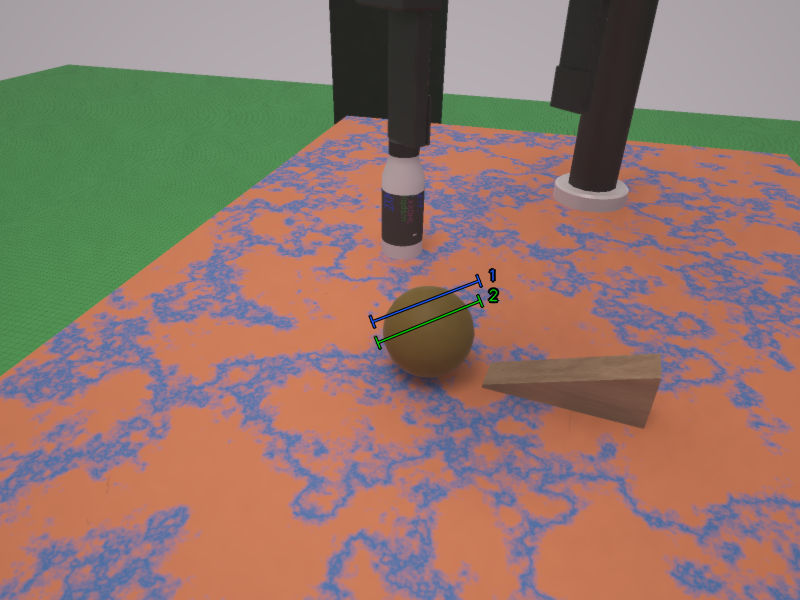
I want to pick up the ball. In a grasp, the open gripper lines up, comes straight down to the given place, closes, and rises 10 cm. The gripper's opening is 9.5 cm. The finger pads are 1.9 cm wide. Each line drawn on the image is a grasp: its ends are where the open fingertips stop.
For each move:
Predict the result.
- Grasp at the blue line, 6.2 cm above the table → It slips out of the fingers as they lift.
